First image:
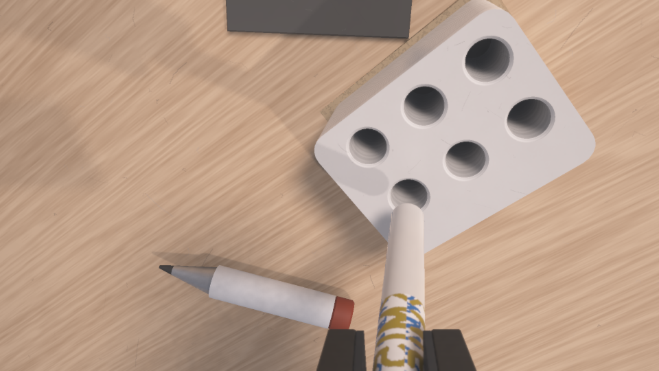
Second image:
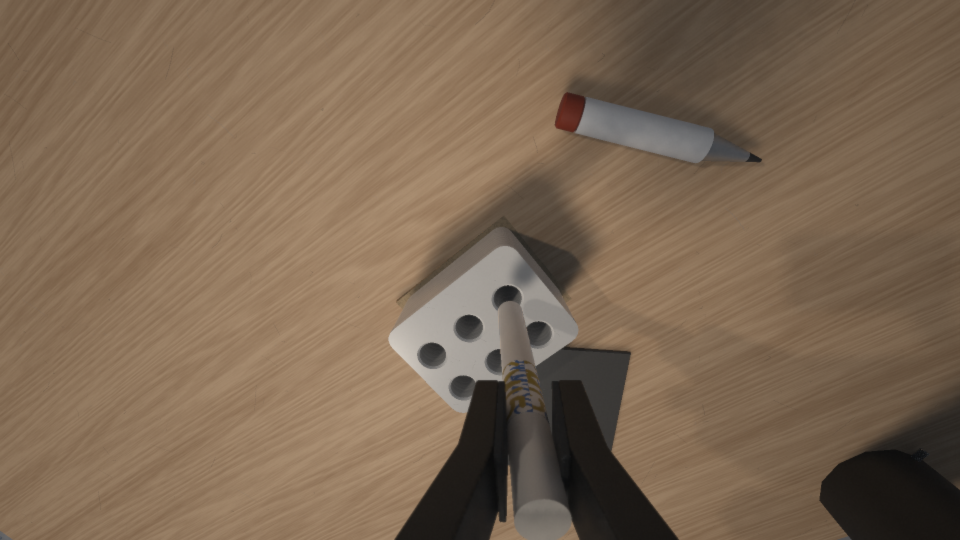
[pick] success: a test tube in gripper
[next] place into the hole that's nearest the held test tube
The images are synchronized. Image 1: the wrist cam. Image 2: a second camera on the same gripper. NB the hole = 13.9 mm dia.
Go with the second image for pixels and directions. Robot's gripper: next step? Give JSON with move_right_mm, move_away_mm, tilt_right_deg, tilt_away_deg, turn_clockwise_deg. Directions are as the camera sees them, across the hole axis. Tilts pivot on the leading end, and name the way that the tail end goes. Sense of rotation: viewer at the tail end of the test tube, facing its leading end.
{"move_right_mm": -0.1, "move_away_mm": 0.0, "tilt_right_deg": 0, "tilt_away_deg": 0, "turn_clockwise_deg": 0}
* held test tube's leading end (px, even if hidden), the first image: (407, 216)
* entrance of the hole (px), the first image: (408, 197)
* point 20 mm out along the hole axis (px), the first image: (407, 223)
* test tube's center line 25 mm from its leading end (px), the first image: (405, 256)
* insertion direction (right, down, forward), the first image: [0.17, -0.42, 0.89]
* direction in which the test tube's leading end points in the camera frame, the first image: [0.17, -0.42, 0.89]
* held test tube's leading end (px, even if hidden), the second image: (509, 311)
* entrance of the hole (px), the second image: (507, 299)
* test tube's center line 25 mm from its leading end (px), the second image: (514, 338)
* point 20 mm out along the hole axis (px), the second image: (510, 316)
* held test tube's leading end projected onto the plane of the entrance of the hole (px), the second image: (508, 299)
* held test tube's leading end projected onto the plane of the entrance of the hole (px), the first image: (408, 197)
